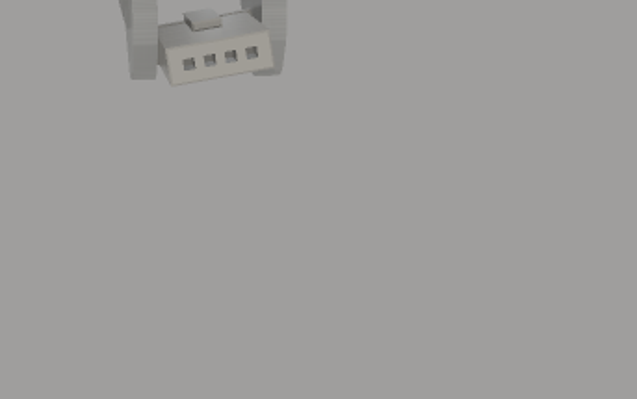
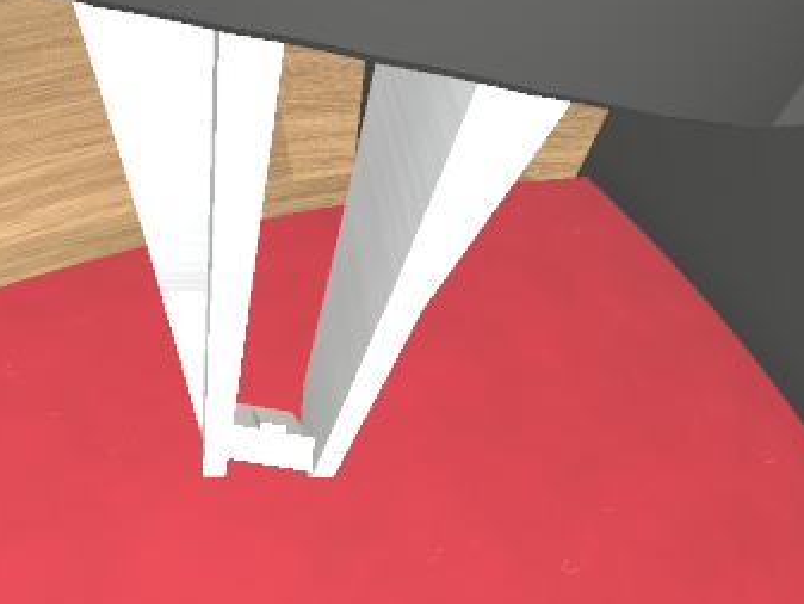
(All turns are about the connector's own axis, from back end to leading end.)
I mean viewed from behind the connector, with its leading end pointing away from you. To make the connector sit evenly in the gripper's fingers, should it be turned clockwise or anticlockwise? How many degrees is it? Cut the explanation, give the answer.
Anticlockwise, 8.5 deg
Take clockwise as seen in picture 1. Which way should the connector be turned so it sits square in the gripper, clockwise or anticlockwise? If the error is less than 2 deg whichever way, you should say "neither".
Clockwise
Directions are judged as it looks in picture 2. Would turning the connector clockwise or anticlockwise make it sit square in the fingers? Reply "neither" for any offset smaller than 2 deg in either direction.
Anticlockwise
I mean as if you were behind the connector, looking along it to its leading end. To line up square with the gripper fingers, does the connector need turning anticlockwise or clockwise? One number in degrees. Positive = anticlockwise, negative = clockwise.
8.5
